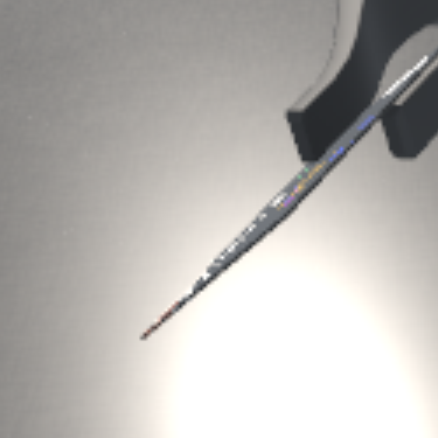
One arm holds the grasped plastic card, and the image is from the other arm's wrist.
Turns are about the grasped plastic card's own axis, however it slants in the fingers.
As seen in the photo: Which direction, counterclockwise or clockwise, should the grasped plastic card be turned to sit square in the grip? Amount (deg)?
Clockwise, 31°

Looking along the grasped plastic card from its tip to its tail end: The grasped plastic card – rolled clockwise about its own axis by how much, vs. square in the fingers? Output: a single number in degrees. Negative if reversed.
-31
